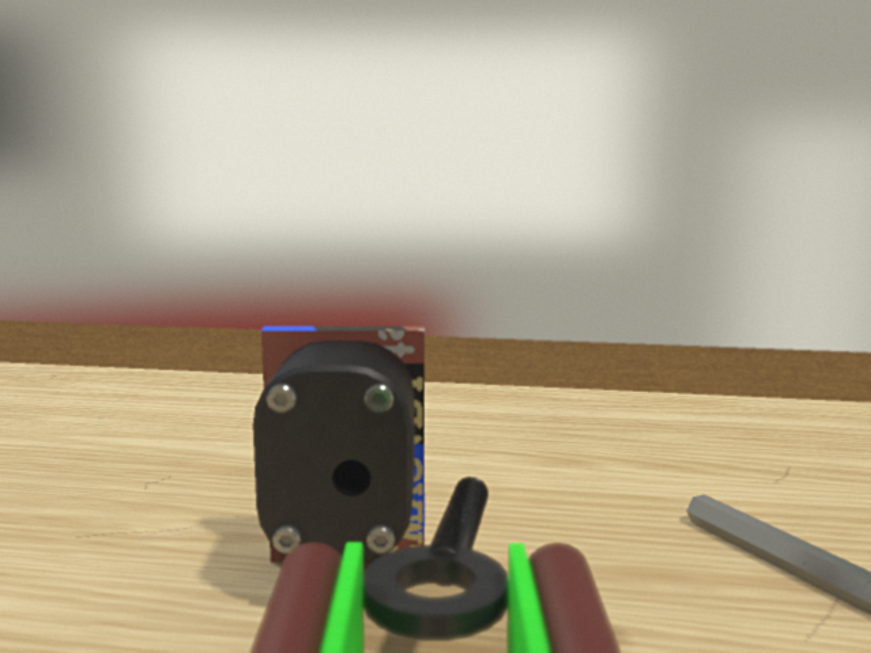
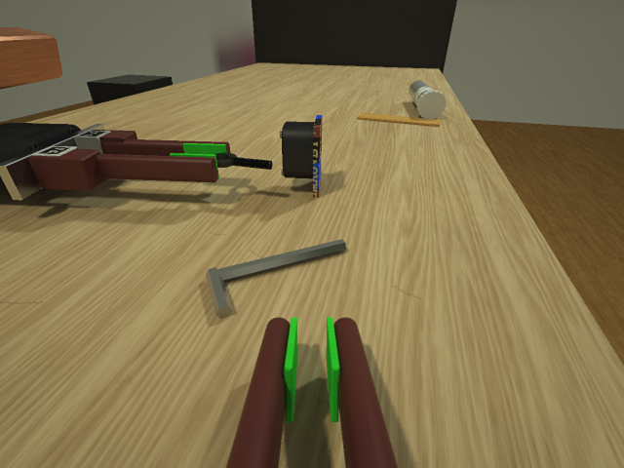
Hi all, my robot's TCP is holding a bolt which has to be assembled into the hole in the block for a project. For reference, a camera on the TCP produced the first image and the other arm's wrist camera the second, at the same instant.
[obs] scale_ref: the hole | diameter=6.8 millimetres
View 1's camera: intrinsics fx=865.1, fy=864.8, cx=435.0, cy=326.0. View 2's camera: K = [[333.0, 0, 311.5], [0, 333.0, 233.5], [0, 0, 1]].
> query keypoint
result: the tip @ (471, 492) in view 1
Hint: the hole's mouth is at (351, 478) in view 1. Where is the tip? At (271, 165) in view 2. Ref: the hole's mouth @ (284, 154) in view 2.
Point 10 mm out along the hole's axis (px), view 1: (345, 500)
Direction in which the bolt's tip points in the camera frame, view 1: [0.18, -0.19, 0.96]
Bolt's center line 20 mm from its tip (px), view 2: (241, 162)
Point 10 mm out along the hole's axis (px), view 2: (269, 153)
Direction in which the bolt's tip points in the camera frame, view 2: [0.97, 0.14, -0.21]
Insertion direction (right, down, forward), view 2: [1.00, 0.04, -0.06]
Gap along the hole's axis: 5.5 mm
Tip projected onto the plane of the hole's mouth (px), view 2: (279, 165)
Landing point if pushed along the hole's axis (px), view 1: (470, 480)
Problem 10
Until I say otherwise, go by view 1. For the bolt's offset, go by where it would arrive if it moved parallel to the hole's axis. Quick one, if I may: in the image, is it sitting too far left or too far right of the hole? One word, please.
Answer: right
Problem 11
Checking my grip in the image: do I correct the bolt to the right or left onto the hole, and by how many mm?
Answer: Left, 20.8 mm
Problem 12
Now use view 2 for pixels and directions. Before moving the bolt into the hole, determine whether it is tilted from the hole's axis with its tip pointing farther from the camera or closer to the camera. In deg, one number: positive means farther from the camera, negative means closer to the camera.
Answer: -10
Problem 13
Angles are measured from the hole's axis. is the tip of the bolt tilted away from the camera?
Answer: no
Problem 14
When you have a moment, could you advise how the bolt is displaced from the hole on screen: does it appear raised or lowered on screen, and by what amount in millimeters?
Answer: Lowered, 7.4 mm
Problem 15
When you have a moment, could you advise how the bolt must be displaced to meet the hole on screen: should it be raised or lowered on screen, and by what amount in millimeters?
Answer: Raised, 7.4 mm
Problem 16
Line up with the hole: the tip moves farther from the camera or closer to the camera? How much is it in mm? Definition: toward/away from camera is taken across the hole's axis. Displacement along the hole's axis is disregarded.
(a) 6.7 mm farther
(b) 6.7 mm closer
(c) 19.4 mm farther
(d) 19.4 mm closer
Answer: c
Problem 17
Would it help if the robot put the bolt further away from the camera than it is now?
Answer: Yes
